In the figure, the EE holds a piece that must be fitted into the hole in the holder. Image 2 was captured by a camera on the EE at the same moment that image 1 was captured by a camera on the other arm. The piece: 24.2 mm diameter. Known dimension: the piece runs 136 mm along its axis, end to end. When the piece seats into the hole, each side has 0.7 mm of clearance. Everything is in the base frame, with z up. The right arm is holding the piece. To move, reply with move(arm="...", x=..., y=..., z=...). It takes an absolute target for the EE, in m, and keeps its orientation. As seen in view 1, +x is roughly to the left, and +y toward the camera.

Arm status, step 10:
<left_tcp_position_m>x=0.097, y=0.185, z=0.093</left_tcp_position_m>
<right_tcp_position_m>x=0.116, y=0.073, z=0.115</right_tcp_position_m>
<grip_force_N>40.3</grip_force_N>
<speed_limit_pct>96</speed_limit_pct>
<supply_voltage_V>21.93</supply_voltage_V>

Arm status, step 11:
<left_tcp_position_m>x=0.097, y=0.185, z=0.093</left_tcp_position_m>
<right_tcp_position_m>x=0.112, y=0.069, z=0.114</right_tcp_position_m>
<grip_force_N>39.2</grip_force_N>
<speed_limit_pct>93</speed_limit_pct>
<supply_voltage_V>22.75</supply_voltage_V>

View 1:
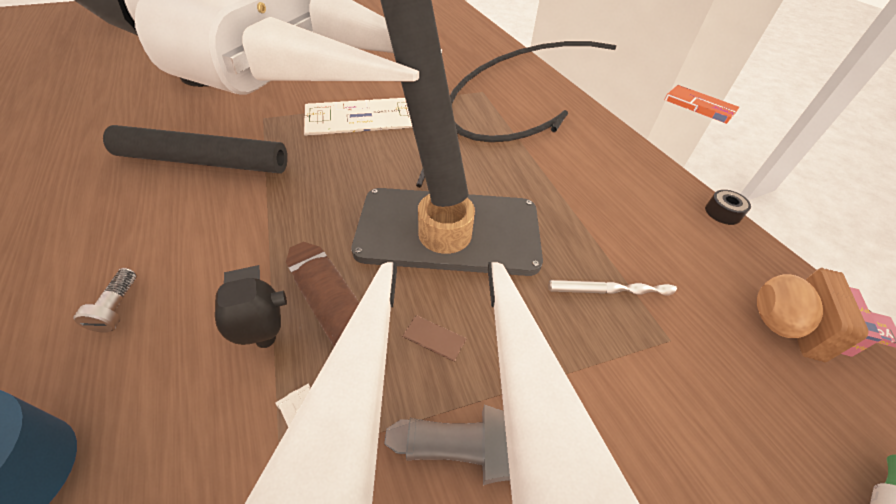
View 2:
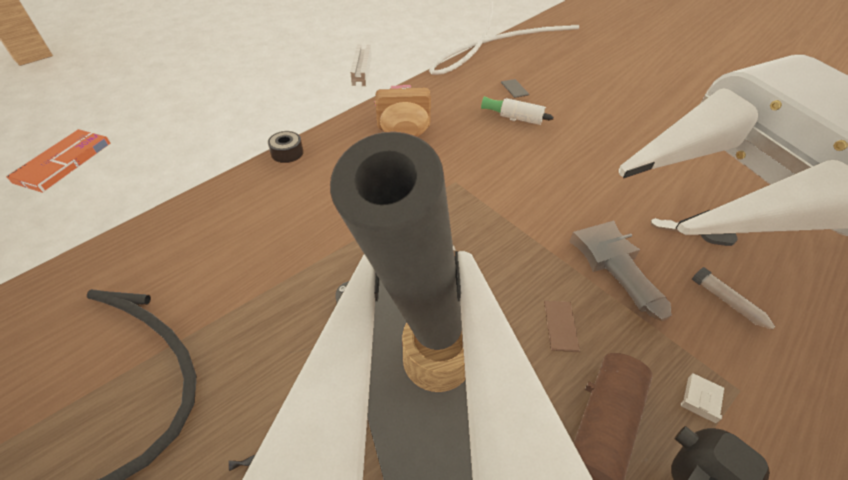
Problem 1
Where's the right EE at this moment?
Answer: x=0.112, y=0.069, z=0.114
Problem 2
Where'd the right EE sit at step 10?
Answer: x=0.116, y=0.073, z=0.115
